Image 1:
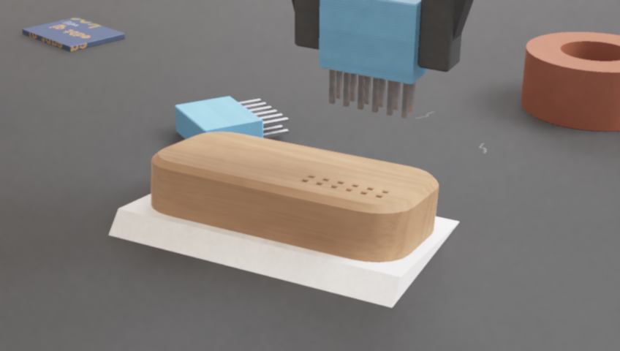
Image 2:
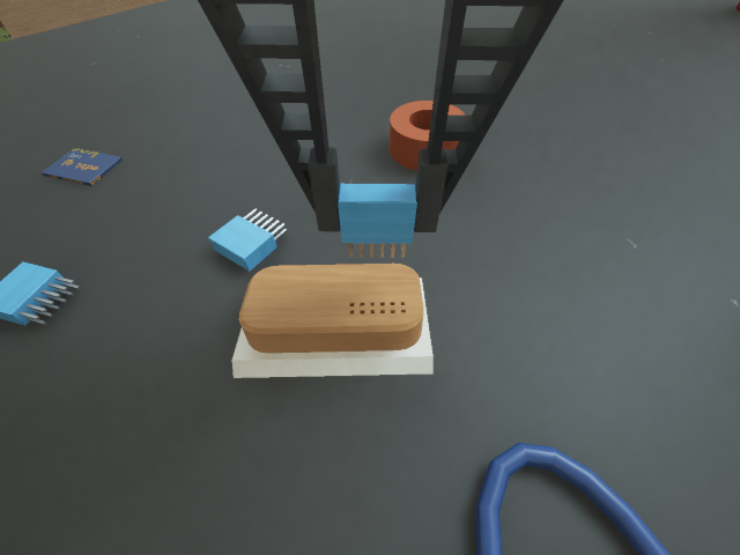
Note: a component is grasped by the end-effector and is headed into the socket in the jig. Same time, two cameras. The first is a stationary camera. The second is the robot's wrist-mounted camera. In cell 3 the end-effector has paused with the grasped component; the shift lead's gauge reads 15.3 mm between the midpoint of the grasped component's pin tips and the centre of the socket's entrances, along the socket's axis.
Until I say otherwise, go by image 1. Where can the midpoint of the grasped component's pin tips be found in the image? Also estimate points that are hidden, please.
[371, 107]

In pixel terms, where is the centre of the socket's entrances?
[343, 186]

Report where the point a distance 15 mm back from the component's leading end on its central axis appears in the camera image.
[373, 42]

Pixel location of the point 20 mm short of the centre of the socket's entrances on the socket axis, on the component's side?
[350, 95]

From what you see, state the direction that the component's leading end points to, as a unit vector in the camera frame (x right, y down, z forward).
[-0.01, 0.90, 0.44]

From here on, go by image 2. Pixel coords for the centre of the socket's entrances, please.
[377, 307]

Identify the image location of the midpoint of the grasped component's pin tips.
[377, 252]

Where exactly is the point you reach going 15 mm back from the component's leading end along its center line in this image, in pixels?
[377, 220]

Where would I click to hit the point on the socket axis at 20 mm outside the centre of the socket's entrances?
[376, 264]

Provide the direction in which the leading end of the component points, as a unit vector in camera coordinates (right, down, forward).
[0.00, 0.60, 0.80]

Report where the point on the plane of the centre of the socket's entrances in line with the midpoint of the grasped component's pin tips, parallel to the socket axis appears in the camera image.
[377, 284]

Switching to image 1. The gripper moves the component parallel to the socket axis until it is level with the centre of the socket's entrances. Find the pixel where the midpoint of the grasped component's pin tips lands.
[365, 173]

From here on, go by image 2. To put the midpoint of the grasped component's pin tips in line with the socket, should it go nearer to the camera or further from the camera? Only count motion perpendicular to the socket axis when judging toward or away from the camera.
nearer

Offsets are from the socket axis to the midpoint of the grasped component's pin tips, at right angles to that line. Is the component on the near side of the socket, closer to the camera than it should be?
No

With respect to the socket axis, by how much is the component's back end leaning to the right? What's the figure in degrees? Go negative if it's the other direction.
+0.9

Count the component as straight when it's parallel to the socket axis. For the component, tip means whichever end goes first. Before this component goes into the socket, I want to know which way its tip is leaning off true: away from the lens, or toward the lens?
Away from the lens

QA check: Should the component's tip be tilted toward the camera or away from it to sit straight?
The tip should be tilted 8.7° toward the camera.

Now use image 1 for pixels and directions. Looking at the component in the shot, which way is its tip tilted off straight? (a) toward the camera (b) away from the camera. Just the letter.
b

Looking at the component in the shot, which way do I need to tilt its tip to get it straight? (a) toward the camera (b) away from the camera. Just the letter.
a
